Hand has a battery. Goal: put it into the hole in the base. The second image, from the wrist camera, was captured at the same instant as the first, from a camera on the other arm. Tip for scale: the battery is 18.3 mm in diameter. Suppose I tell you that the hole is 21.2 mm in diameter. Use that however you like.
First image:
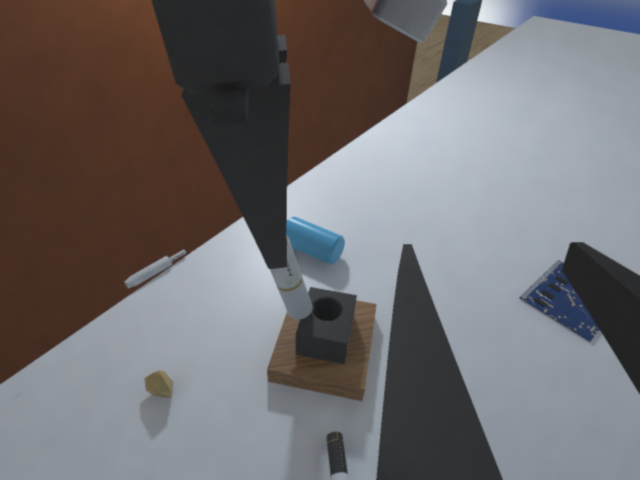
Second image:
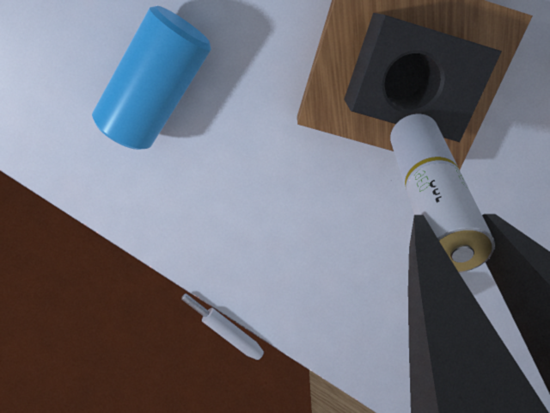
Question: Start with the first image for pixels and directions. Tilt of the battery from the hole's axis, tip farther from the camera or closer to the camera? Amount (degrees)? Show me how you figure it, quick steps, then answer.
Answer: Tip at [300, 309]
30 mm back along its center line: [289, 281]
If it were straight, that would be at [300, 279]
The difference has a component of 0.6 px closer to the camera
At about 1.06 px/mm, that's 0.6 / 1.06 = 0.6 mm
Its rear end leans asin(0.6 / 30) = 1° that way, so its tip points farther from the camera
Final answer: farther, 1°

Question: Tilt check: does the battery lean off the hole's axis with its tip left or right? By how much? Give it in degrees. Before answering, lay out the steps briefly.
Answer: Tip at [300, 309]
30 mm back along its center line: [289, 281]
If it were straight, that would be at [300, 279]
The difference has a component of 11.5 px left
At about 1.49 px/mm, that's 11.5 / 1.49 = 7.7 mm
Its rear end leans asin(7.7 / 30) = 15° that way, so its tip points right
Final answer: right, 15°

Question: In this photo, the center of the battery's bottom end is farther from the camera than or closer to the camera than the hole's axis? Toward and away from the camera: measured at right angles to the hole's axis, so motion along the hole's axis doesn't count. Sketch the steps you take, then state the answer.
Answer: The first image: tip at [300, 309], hole at [327, 308]
The second image: tip at [413, 134], hole at [413, 82]
Let g be the gap along the axis, d the offset away from the first image's camera, and s the offset to the right in the first image
s ≈ -19.2 mm
In the first image it looks -2.1 mm out along the axis: 0.66 g + 0.75 d + 0.03 s = -2.1
In the second image it looks 11.9 mm out along the axis: 0.3 g - 0.86 d - 0.41 s = 11.9
Solving: g = 2.2 mm, d = -3.9 mm
Final answer: closer
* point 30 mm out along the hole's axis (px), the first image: [329, 279]
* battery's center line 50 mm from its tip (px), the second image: [447, 217]
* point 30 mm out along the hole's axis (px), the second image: [436, 98]
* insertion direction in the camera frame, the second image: [0.02, -0.41, 0.91]
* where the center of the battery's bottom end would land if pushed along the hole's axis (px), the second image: [412, 132]
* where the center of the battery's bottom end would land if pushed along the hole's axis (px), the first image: [300, 311]
